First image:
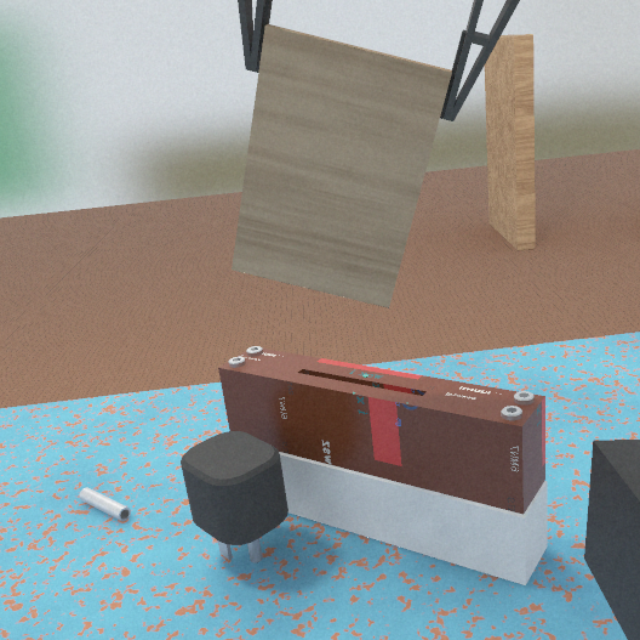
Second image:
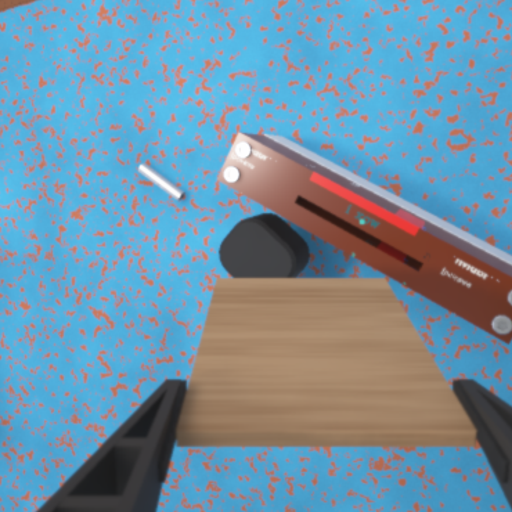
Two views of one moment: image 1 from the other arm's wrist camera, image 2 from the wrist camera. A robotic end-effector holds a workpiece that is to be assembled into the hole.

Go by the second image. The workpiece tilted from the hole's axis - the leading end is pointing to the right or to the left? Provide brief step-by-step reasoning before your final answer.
Leading end at [300, 282]
50 mm back along its center line: [313, 360]
If it were straight, that would be at [246, 328]
The difference has a component of 64.0 px to the right
At about 4.11 px/mm, that's 64.0 / 4.11 = 15.6 mm
Its back end leans asin(15.6 / 50) = 18° that way, so its leading end points to the left
=> left
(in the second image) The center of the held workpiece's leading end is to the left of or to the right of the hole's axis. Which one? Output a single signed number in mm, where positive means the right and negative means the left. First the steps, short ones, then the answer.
Leading end at [300, 282], hole at [356, 232]
Gap along the axis ≈ 41.7 mm
Pushed straight in, it lands at [327, 259]
Its miss has a component of 28.8 px to the left
Scale that way ≈ 2.53 px/mm
Offset = 28.8 / 2.53 = 11.4 mm
=> -11.4
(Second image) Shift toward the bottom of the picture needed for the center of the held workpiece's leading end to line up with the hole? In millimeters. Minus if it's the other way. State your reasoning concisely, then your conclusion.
Leading end at [300, 282], hole at [356, 232]
Gap along the axis ≈ 41.7 mm
Pushed straight in, it lands at [327, 259]
Its miss has a component of 29.3 px toward the bottom of the picture
Scale that way ≈ 2.53 px/mm
Offset = 29.3 / 2.53 = 11.6 mm
=> -11.6
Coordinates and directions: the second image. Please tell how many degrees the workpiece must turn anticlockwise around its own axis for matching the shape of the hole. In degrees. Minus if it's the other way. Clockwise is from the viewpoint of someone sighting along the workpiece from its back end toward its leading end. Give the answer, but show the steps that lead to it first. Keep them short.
Across its leading end, its midline runs from [216, 282] to [384, 282]
Matched to the hole, that would run from [224, 247] to [375, 316]
So it's rolled about 26° anticlockwise
=> -26
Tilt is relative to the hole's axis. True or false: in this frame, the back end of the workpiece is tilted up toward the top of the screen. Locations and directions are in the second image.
False
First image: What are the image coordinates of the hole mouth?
[359, 381]
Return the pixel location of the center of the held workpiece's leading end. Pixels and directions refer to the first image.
[311, 287]
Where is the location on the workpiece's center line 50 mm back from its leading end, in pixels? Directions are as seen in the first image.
[340, 144]
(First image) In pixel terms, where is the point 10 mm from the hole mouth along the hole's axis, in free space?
[356, 357]
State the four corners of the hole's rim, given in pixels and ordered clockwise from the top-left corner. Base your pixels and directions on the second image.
[298, 194], [423, 263], [419, 271], [294, 202]
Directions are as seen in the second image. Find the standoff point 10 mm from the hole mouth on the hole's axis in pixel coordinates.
[352, 235]
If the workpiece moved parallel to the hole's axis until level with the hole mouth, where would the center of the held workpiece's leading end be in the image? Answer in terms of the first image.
[325, 397]
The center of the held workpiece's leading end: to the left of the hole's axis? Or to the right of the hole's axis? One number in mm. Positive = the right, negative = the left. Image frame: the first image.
-13.0
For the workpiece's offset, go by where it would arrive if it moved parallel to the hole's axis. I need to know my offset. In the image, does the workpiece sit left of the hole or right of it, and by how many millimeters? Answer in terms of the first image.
Left of it, 13.0 mm
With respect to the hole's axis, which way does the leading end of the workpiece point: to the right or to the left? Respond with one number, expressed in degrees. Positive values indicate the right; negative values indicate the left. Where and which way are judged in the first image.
-17
